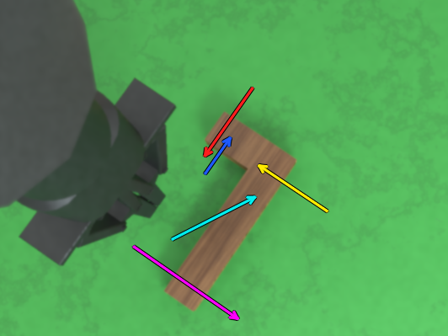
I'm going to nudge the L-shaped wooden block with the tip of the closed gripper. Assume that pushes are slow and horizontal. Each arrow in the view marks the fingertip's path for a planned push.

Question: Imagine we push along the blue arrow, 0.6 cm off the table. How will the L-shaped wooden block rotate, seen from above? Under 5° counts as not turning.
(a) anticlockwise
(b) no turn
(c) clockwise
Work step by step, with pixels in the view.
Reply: The push goes from (205, 173) to (229, 138).
In the view, it goes mostly up.
The center of mass is at (232, 206).
The push's line passes left of the center of mass.
Pushing up, left of the center of mass, turns it clockwise.
Answer: c
